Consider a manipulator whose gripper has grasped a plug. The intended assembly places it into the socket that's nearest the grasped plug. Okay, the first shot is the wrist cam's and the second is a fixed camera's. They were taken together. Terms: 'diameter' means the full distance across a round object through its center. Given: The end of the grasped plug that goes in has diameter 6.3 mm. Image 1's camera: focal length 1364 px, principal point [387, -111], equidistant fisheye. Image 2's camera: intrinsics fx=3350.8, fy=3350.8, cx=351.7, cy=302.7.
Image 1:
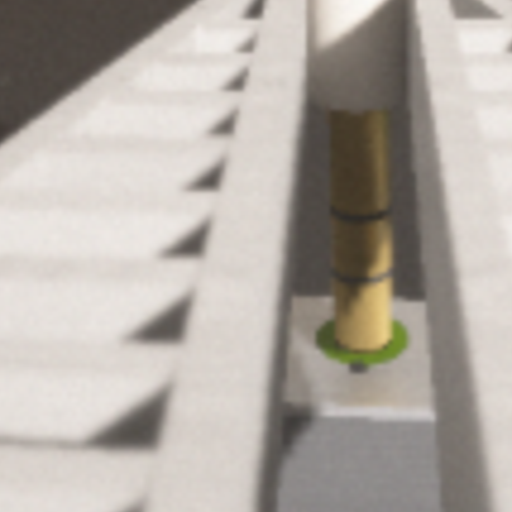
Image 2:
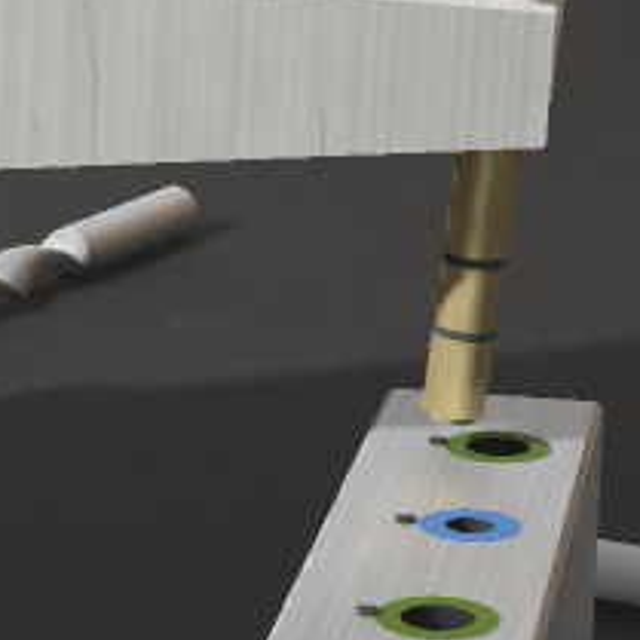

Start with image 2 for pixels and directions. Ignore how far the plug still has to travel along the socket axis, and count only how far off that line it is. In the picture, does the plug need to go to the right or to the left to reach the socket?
It needs to go to the right.

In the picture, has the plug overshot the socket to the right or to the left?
It has overshot to the left.

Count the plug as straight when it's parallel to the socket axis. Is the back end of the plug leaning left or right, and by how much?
Right, 6°

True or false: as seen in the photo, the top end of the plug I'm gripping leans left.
False
